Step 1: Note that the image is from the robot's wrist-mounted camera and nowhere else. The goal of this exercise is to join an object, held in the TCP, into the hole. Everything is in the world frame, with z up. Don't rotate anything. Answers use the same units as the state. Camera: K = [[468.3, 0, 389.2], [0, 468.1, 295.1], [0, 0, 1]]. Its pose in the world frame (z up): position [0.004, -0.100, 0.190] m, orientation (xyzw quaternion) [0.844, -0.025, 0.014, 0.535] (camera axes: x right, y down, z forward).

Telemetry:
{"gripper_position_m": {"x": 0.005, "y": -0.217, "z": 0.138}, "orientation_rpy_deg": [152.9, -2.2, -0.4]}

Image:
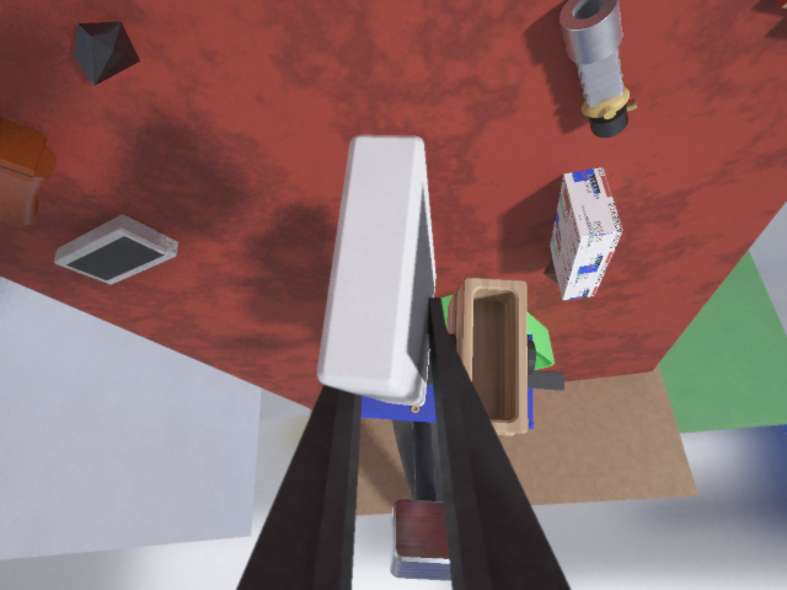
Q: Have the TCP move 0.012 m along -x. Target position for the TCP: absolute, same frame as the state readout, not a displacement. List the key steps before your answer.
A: Now at {"x": 0.005, "y": -0.217, "z": 0.138}
Move by {"x": -0.012, "y": 0.000, "z": 0.000}
x: 0.005 - 0.012 = -0.007
y: -0.217 + 0.000 = -0.217
z: 0.138 + 0.000 = 0.138
Answer: {"x": -0.007, "y": -0.217, "z": 0.138}
